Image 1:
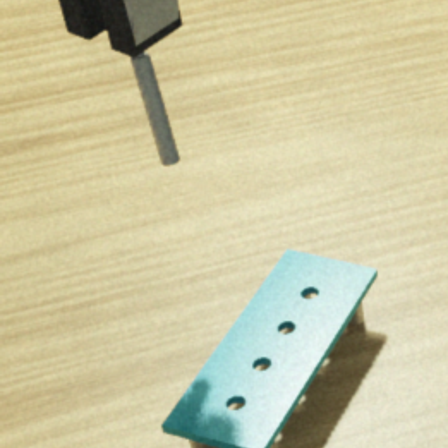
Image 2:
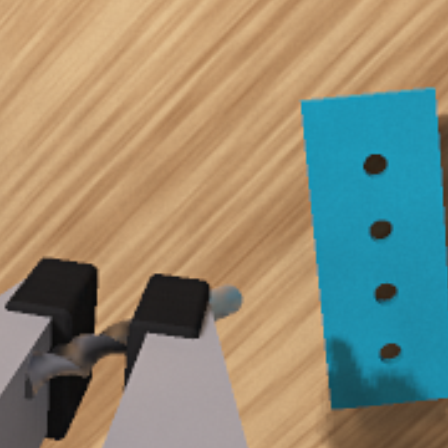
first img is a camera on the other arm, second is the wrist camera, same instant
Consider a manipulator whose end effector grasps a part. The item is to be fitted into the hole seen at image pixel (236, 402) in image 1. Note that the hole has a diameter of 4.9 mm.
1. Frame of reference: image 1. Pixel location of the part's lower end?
[171, 163]
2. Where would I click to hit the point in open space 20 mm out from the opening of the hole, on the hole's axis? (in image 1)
[222, 344]
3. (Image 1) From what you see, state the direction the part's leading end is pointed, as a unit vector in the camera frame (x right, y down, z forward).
[0.17, 0.91, 0.39]
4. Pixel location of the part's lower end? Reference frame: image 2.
[229, 299]
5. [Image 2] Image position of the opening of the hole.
[390, 353]
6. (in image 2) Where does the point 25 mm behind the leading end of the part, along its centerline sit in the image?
[164, 324]
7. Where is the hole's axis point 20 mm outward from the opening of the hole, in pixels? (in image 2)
[400, 397]
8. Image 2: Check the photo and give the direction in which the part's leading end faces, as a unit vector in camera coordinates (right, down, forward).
[0.28, 0.06, 0.96]
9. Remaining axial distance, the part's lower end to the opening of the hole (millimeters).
42.8 mm
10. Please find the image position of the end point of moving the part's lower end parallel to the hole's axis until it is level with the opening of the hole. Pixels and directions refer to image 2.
[244, 220]
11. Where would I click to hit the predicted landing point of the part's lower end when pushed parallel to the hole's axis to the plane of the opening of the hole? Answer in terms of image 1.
[201, 292]
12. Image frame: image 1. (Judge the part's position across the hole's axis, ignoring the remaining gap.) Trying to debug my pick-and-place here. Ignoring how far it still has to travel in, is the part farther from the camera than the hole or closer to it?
Farther
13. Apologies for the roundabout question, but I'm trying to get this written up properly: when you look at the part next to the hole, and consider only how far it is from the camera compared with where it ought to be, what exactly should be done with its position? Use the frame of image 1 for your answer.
Move it closer to the camera
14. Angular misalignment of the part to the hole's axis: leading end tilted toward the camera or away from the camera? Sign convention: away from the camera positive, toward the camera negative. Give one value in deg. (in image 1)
-20
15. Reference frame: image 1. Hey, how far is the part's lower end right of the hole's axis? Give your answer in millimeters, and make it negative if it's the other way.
-2.1
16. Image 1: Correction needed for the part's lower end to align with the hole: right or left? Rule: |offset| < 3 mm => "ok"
ok
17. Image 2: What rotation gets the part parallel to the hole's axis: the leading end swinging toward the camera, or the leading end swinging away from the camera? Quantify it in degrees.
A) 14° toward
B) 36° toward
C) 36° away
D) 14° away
A
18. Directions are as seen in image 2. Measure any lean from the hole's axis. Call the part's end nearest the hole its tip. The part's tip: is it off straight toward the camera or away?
Away, by 14°.
